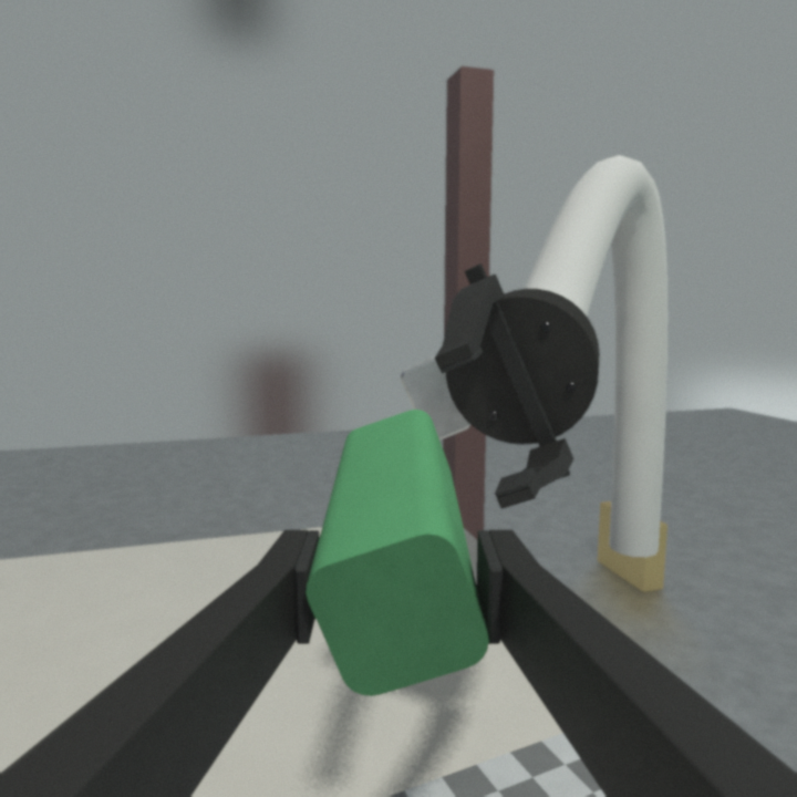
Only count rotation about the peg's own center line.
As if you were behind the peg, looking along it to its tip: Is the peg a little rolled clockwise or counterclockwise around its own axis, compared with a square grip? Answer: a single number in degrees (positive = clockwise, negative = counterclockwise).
-20
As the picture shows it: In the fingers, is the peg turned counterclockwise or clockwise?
Counterclockwise
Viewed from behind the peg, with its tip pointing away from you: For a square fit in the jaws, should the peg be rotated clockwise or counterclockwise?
Clockwise
